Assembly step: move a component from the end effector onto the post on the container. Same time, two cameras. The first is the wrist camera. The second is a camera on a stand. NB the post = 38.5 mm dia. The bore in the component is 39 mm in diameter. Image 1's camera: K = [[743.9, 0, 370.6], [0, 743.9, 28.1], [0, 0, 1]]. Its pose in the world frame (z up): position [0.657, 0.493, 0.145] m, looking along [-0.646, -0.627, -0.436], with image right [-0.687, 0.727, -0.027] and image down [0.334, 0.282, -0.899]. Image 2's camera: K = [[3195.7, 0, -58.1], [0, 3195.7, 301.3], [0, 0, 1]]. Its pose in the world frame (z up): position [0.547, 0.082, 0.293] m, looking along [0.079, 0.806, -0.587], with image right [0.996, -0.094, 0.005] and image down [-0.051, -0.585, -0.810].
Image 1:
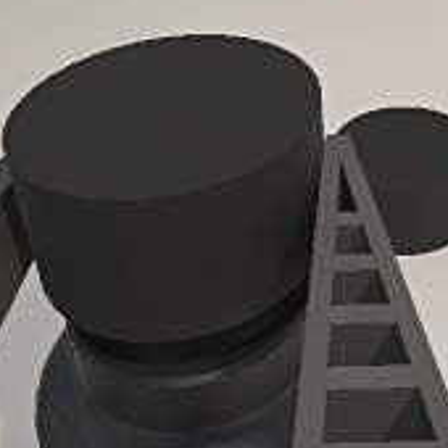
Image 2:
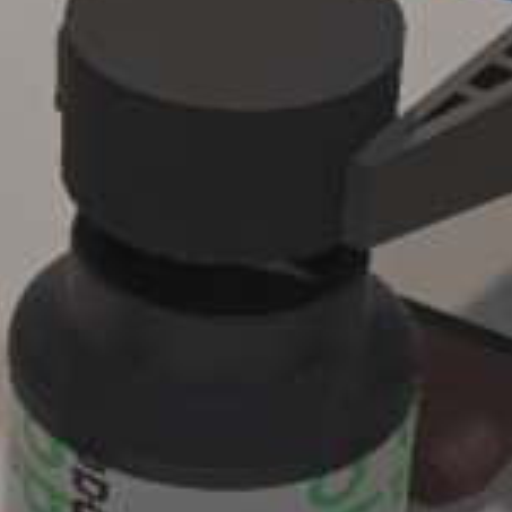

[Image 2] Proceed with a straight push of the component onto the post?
Yes. It's lined up and straight, so guide it straight on.
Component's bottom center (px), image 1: x=189, y=230
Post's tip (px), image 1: x=196, y=276
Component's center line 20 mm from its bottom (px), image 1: x=170, y=116
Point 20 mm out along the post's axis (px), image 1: x=178, y=170
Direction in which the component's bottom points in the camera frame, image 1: [0.02, 0.90, 0.44]
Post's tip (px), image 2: x=221, y=232
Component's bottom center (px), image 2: x=225, y=171
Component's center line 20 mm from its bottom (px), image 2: x=233, y=35
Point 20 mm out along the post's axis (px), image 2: x=230, y=99
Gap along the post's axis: 9.2 mm
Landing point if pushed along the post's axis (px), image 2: x=221, y=231
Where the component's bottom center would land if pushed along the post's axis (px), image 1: x=197, y=276
